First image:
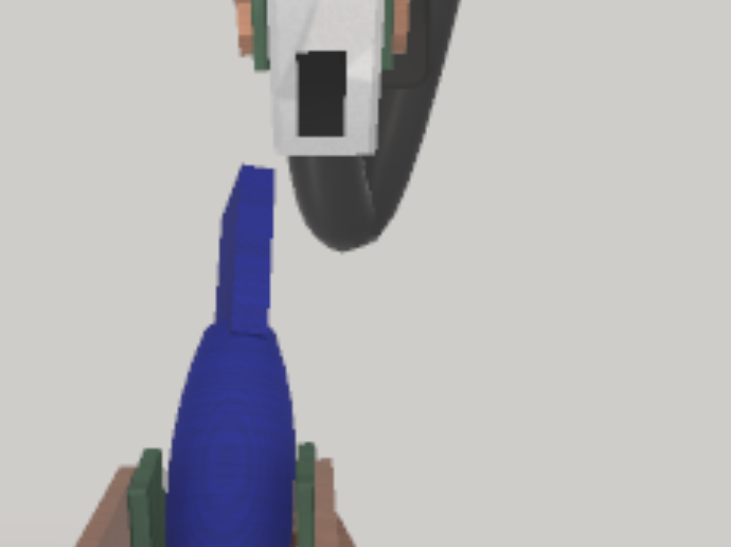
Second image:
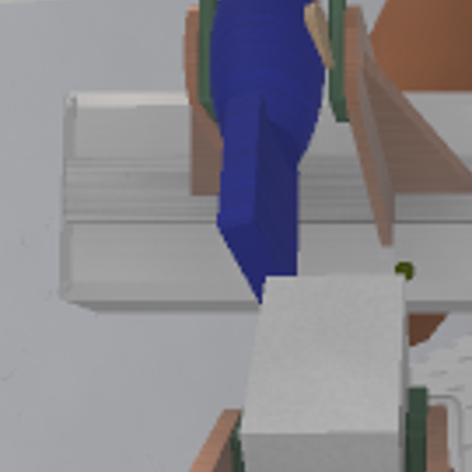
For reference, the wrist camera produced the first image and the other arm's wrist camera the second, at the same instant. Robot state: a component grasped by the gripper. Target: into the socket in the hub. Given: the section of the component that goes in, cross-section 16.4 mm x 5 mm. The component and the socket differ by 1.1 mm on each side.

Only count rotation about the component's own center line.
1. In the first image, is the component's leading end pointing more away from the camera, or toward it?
away
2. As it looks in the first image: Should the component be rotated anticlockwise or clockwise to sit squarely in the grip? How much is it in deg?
anticlockwise, 15°
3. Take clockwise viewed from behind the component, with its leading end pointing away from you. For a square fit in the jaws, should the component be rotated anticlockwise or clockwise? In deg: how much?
anticlockwise, 15°
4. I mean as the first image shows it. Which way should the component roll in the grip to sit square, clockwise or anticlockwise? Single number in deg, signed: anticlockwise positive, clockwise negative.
+15
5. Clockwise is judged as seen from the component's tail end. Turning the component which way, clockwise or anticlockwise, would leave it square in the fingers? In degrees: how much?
anticlockwise, 15°
